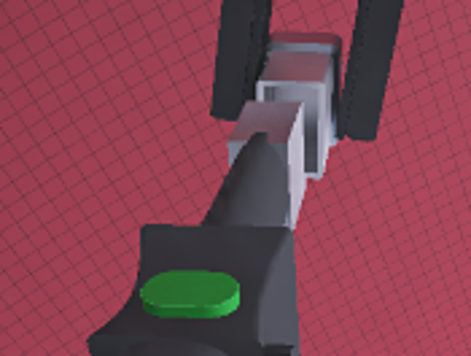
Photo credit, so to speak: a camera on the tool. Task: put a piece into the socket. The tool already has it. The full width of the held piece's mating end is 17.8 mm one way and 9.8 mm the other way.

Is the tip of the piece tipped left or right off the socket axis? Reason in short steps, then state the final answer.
Tip at [277, 143]
50 mm back along its center line: [218, 309]
If it were straight, that would be at [230, 310]
The difference has a component of 11.2 px left
At about 7.19 px/mm, that's 11.2 / 7.19 = 1.6 mm
Its back end leans asin(1.6 / 50) = 2° that way, so its tip points right
Answer: right
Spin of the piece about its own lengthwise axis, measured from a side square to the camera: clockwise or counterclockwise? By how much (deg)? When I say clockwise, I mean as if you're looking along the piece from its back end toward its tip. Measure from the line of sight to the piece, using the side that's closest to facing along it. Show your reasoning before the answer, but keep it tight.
Across its tip, its midline runs from [252, 143] to [303, 144]
Square to the camera, that would run from [253, 135] to [301, 151]
So it's rolled about 20° counterclockwise
Answer: counterclockwise, 20°
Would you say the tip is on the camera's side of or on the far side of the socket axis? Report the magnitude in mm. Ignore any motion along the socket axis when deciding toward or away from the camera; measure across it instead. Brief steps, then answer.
Tip at [277, 143], socket at [290, 130]
Gap along the axis ≈ 10.3 mm
Pushed straight in, it lands at [284, 119]
Its miss has a component of 9.6 px towards the camera
Scale that way ≈ 4.65 px/mm
Offset = 9.6 / 4.65 = 2.1 mm
Answer: camera's side, 2.1 mm
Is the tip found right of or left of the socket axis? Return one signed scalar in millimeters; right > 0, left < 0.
-1.7
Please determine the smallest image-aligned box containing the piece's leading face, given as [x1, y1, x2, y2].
[249, 101, 304, 184]
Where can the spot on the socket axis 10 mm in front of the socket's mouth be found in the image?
[284, 154]
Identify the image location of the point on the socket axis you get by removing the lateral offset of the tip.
[283, 155]
